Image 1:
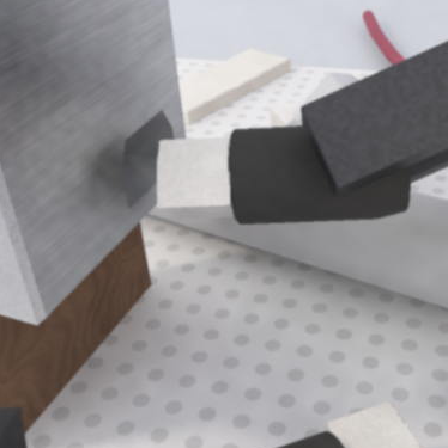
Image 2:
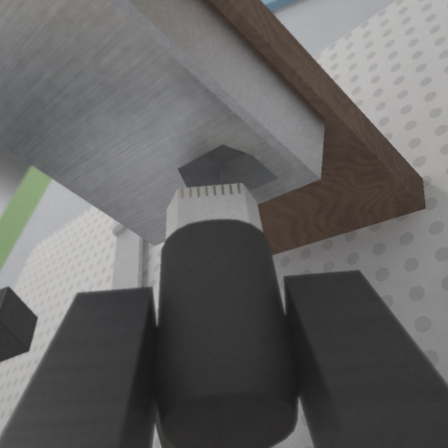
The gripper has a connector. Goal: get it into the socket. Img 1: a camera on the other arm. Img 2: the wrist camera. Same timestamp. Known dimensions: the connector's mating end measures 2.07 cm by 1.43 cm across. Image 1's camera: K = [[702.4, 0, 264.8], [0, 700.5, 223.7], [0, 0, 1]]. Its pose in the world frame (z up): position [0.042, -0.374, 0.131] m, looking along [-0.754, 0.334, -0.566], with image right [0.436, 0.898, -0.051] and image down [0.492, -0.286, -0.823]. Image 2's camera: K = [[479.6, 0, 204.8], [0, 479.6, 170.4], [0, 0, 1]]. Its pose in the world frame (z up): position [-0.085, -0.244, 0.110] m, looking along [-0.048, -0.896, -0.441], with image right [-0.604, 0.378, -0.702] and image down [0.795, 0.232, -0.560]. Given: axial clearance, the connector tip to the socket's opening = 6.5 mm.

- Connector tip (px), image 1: (167, 180)
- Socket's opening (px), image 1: (149, 155)
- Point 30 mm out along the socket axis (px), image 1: (276, 177)
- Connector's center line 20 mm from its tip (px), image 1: (261, 176)
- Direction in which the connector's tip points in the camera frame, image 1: [-1.00, 0.04, 0.07]
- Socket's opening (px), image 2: (221, 175)
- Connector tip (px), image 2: (212, 210)
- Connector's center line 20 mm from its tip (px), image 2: (217, 274)
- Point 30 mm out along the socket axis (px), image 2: (193, 294)
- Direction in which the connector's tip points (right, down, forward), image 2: [-0.04, -0.56, 0.82]
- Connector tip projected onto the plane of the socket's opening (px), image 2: (217, 188)
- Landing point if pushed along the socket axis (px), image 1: (141, 175)
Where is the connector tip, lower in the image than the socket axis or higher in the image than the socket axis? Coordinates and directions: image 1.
Lower
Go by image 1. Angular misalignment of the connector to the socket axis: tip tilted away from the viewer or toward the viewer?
Toward
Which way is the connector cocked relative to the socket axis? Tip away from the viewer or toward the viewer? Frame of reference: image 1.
Toward
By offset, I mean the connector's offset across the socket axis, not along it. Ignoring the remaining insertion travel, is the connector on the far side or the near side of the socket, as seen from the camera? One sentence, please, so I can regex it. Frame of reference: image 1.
It is on the near side.
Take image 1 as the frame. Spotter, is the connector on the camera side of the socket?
Yes
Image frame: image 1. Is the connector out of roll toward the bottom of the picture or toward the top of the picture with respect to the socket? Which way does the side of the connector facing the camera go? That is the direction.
Up
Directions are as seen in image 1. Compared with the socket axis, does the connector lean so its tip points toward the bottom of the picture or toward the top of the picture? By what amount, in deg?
13° down
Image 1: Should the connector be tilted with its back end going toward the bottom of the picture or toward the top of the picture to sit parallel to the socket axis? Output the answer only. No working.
Down
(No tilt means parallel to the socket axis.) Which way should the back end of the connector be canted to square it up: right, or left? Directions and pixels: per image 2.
It should be canted left.
